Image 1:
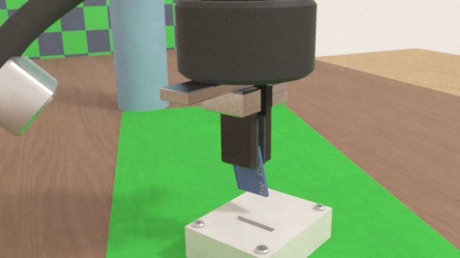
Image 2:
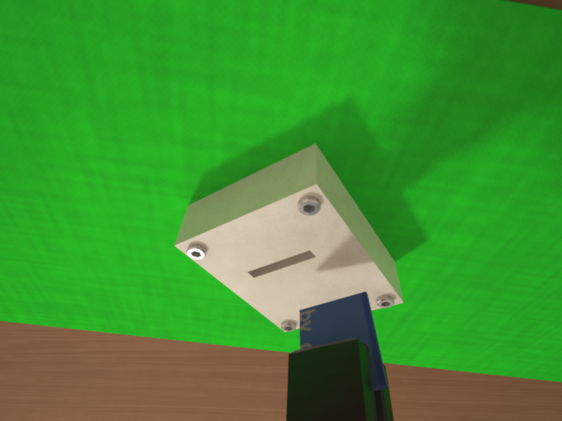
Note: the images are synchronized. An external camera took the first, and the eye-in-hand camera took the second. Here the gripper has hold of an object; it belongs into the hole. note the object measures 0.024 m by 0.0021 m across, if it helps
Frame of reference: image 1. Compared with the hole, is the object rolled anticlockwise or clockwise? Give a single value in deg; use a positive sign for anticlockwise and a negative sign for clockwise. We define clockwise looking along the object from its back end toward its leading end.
-7.0
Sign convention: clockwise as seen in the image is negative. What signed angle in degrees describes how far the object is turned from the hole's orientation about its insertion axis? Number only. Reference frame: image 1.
-7.0
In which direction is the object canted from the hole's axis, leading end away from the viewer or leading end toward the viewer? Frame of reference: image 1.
away
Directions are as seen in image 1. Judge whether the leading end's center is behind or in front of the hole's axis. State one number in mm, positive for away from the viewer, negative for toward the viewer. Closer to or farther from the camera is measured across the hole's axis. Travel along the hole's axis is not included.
20
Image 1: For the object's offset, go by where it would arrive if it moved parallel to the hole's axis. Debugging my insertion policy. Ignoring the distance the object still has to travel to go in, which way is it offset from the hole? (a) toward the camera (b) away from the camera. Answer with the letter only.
b
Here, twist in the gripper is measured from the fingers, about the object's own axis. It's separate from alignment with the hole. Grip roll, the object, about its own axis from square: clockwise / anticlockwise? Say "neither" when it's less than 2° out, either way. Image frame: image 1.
clockwise
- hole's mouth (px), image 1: [254, 223]
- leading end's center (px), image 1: [253, 192]
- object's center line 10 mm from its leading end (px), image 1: [250, 177]
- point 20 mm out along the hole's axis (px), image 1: [254, 191]
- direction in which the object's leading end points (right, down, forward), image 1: [0.19, 0.92, 0.33]
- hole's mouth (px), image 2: [280, 264]
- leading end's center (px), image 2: [332, 302]
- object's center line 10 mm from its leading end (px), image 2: [335, 326]
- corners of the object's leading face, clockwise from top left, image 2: [299, 309], [365, 290], [367, 294], [301, 313]
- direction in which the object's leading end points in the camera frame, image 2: [0.03, -0.57, 0.82]
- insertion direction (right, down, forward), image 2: [0.05, -0.71, 0.71]
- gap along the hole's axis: 10 mm
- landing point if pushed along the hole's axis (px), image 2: [331, 277]
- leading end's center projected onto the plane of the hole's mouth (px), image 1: [253, 207]
